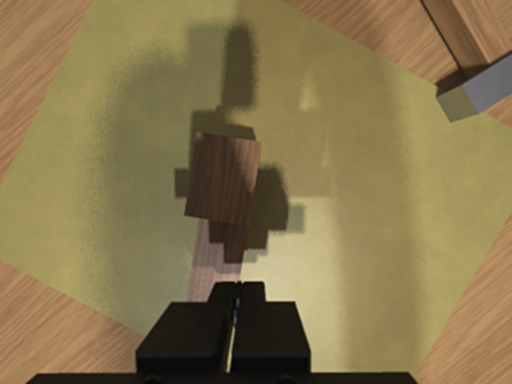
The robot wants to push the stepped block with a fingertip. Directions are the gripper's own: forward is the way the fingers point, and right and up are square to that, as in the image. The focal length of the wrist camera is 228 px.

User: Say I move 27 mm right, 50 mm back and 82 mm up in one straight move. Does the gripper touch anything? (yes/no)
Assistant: no

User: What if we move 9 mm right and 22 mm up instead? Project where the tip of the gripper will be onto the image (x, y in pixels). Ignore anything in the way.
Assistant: (255, 253)

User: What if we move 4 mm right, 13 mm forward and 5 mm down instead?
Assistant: (248, 290)
